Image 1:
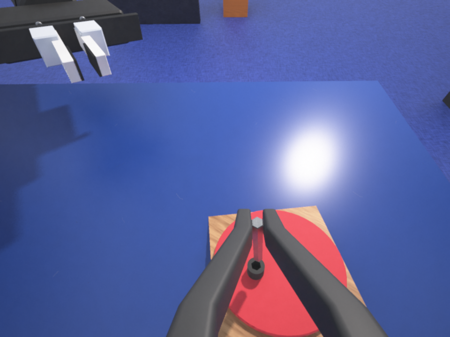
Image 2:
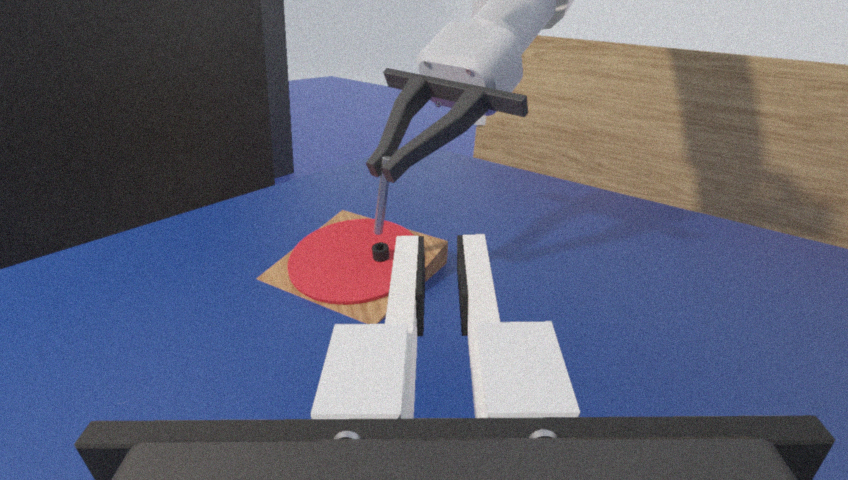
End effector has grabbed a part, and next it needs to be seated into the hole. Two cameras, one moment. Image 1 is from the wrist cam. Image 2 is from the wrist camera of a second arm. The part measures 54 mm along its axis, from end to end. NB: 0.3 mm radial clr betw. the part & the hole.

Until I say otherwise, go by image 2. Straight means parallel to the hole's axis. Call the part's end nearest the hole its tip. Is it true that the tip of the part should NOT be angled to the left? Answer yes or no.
yes
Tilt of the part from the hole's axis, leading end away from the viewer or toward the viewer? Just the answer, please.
toward
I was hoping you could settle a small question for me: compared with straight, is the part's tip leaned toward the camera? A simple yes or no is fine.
Yes
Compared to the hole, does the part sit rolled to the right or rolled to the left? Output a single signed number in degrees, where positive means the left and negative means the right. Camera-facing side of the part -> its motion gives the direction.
+7
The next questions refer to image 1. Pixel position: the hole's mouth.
(256, 265)
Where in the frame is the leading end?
(257, 257)
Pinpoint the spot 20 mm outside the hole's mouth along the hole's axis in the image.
(257, 249)
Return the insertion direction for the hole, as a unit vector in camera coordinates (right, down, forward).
[0.02, 0.77, 0.64]
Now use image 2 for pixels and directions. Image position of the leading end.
(378, 233)
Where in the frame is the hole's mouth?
(380, 247)
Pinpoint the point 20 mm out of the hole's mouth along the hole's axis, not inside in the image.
(377, 223)
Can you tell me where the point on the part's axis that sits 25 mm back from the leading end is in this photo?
(382, 199)
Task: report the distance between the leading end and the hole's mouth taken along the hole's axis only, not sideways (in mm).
11.3
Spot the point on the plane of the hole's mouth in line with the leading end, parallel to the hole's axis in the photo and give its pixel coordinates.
(379, 246)
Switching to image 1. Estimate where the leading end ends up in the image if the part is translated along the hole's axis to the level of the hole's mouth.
(257, 265)
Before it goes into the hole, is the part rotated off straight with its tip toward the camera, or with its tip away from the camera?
It's rotated with its tip away from the camera.
